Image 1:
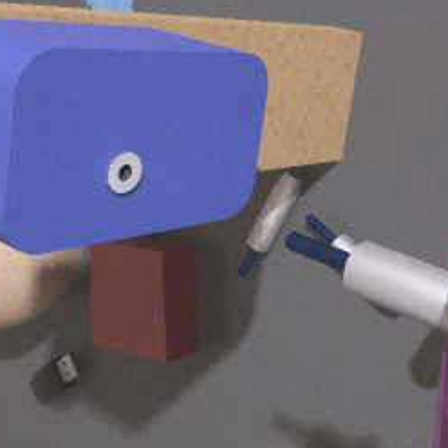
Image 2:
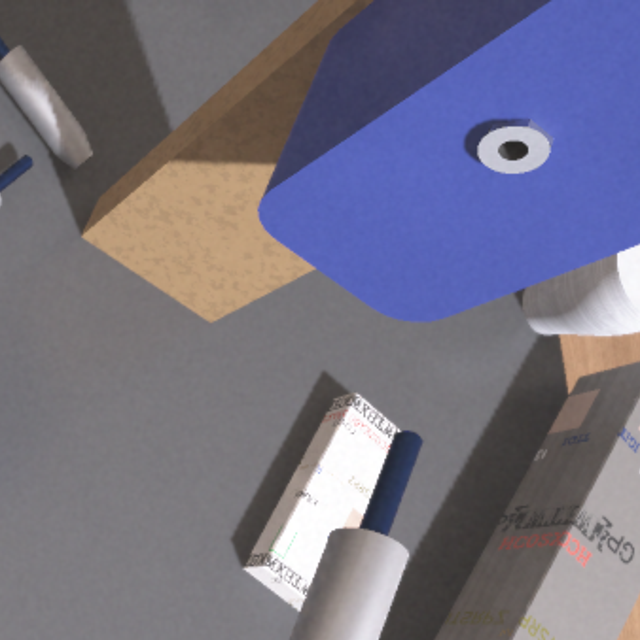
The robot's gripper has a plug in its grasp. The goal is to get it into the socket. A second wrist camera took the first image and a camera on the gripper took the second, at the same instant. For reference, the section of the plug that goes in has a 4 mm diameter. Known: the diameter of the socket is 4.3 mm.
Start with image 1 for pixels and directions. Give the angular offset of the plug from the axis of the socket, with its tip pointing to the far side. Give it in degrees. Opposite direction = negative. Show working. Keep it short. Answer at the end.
If it were straight, the plug would be seen about 55° from end-on
It's seen about 55° from end-on
Its rear end leans 55 - 55 = 0°
So: 0
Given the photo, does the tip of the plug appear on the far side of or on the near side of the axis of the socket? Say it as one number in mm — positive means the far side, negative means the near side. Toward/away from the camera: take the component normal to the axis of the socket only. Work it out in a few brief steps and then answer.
Image 1: tip at [289, 239], socket at [125, 172]
Image 2: tip at [409, 435], socket at [513, 150]
Let g be the gap along the axis, d the offset away from image 1's camera, and s the offset downward in image 1
s ≈ 0.3 mm
In image 1 it looks 35.4 mm out along the axis: 0.69 g + 0.72 d = 35.4
In image 2 it looks 0.5 mm across the axis (right is positive): -0.87 d - 0.5 s = 0.5
Solving: g = 52.1 mm, d = -0.7 mm
So: -0.7
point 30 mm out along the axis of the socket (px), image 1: [215, 208]
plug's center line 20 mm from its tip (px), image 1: [368, 270]
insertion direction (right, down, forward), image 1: [-0.81, -0.26, 0.53]
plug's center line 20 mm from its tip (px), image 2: [363, 557]
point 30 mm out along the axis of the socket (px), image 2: [452, 310]
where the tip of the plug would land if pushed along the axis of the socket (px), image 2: [517, 147]
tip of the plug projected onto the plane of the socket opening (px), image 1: [122, 173]
